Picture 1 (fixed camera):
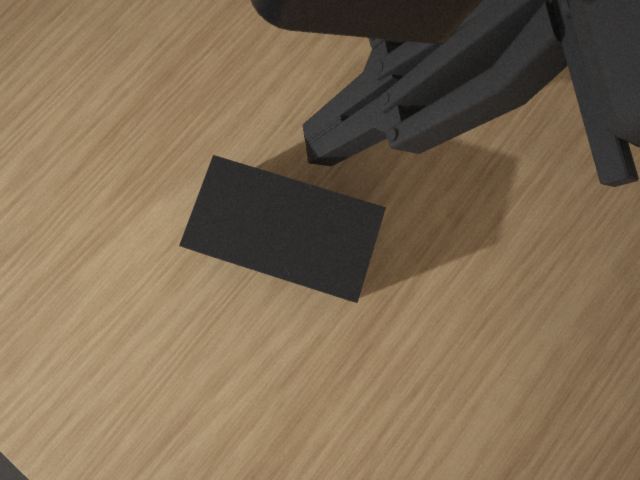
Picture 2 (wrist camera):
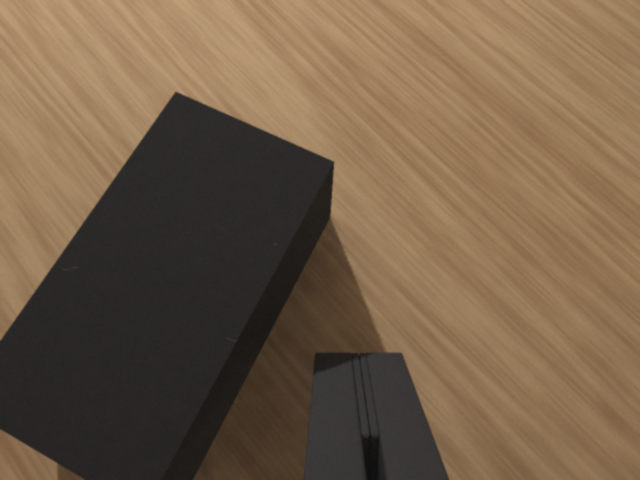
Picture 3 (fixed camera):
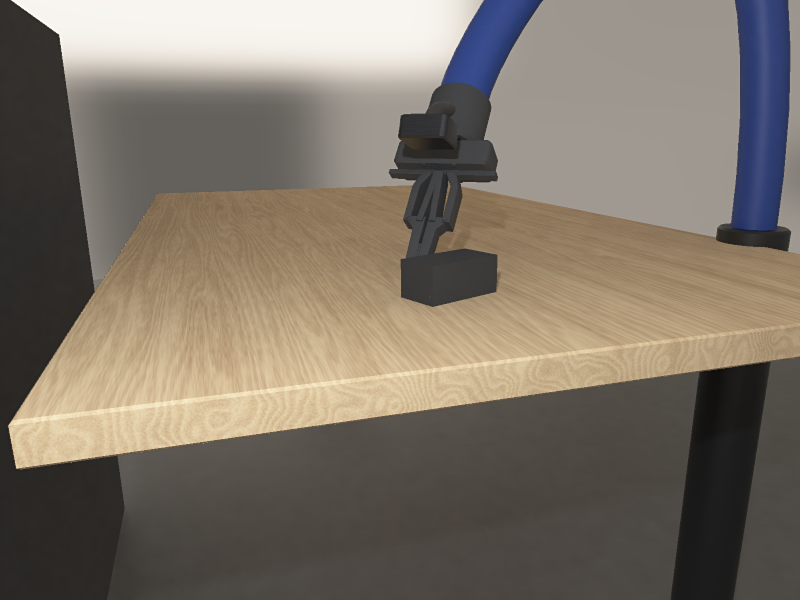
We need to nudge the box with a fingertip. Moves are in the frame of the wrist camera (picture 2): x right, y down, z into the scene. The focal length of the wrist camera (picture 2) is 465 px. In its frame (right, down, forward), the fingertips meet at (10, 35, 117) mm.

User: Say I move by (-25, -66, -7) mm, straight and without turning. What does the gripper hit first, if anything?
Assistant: The box
